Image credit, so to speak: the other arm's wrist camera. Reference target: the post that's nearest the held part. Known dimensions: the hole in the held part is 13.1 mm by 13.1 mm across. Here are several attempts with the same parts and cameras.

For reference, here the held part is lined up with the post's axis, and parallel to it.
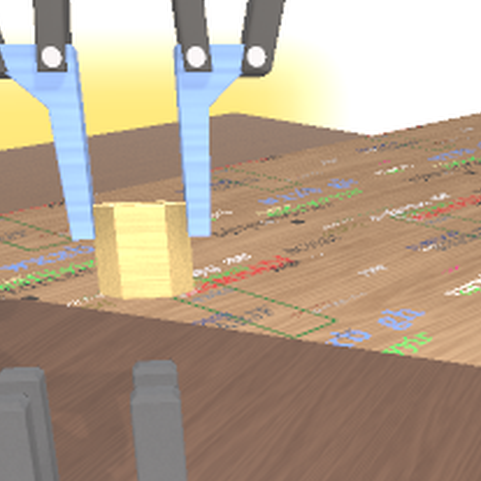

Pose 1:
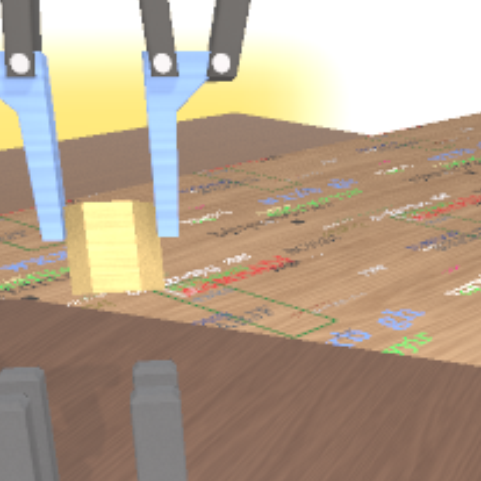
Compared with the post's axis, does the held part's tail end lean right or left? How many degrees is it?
left, 1 degree
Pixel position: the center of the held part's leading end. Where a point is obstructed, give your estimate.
(119, 292)
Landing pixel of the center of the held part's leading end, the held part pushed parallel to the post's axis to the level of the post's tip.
(126, 360)

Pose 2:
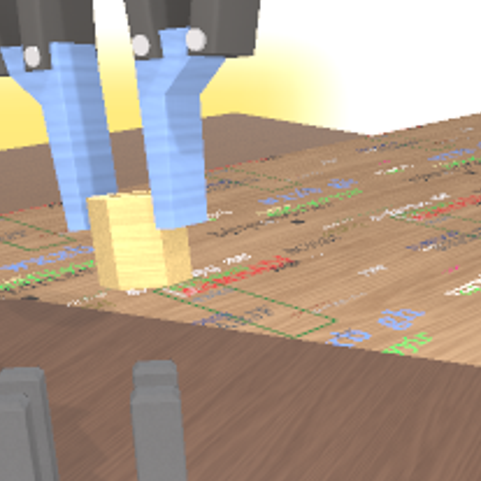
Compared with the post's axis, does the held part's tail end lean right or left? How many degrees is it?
left, 3 degrees
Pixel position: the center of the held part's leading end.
(146, 282)
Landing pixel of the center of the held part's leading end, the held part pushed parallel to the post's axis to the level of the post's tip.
(153, 360)
